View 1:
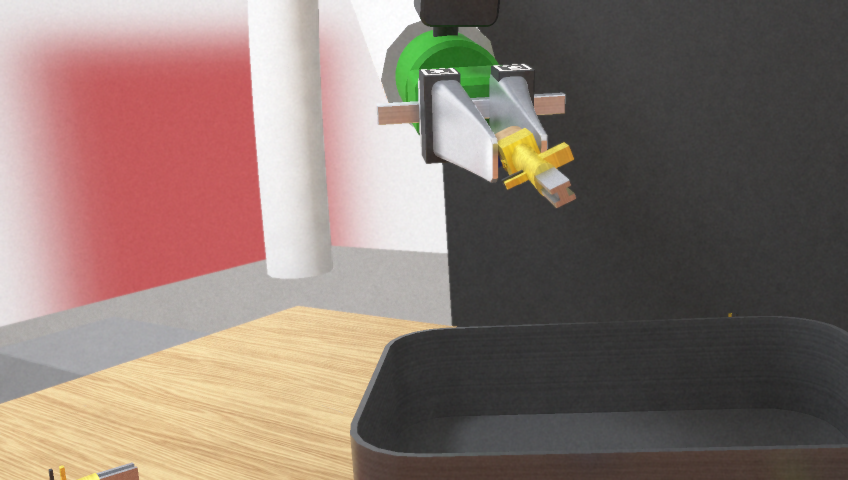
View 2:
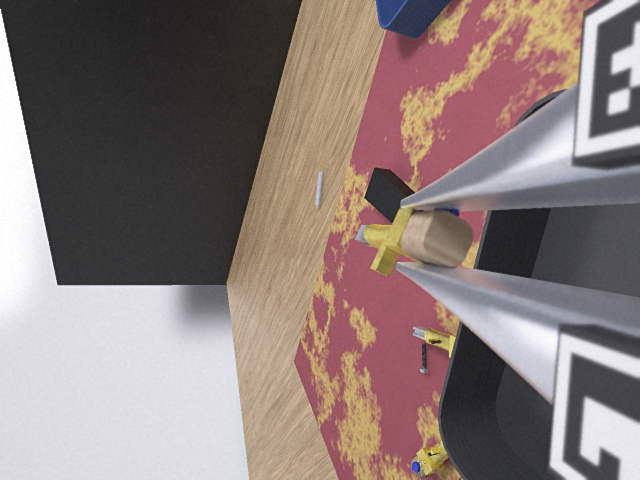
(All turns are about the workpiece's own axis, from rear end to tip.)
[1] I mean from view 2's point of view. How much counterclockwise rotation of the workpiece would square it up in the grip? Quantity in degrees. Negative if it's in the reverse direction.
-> 22

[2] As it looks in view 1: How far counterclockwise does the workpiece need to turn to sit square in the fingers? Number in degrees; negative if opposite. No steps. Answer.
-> -22

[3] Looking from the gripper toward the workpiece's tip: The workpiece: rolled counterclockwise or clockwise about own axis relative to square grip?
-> clockwise

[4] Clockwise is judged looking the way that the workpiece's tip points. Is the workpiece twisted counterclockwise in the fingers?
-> no
